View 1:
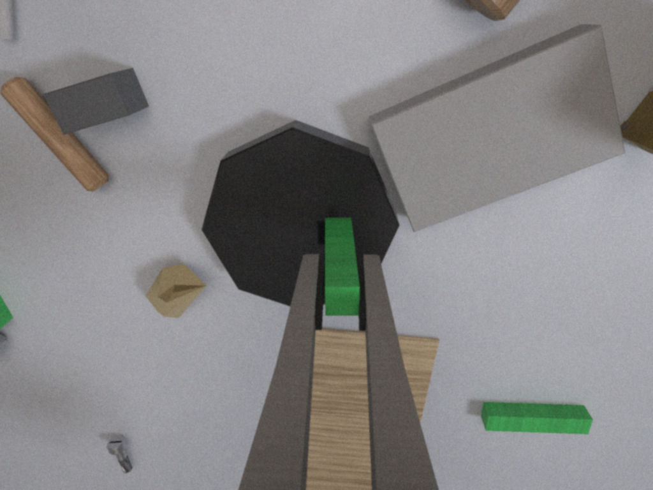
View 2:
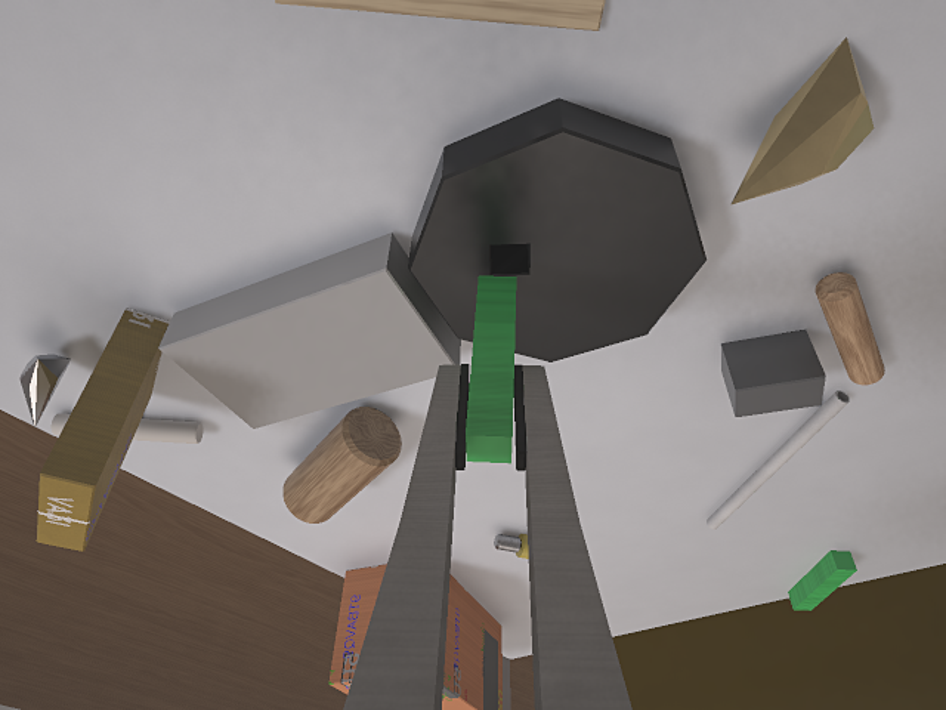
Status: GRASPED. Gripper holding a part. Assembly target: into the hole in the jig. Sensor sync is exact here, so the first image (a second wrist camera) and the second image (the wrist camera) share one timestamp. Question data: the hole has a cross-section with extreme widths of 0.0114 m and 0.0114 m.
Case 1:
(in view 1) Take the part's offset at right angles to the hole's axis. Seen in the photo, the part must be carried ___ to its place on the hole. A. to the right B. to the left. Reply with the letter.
B
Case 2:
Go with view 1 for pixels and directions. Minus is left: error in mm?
3.5 mm
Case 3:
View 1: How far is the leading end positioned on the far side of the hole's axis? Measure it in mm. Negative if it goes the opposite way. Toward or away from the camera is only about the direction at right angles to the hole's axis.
-5.4
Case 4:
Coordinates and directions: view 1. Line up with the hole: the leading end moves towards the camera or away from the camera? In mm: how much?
5.4 mm away
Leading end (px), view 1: [338, 229]
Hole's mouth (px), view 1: [330, 233]
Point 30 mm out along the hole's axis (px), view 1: [327, 263]
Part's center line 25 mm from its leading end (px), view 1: [339, 256]
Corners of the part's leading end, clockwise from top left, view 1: [325, 218], [351, 217], [350, 241], [325, 241]
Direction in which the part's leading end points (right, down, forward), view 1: [0.00, -0.44, 0.90]
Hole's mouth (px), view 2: [509, 260]
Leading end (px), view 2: [497, 290]
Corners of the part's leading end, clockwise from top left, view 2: [478, 275], [516, 276], [515, 304], [479, 303]
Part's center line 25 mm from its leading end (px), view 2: [494, 351]
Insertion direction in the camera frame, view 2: [0.02, -0.74, 0.67]
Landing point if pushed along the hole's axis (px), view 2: [497, 273]
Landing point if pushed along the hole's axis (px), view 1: [338, 222]
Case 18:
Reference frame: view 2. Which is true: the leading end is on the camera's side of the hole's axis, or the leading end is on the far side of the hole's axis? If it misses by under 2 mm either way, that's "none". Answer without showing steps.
Far side
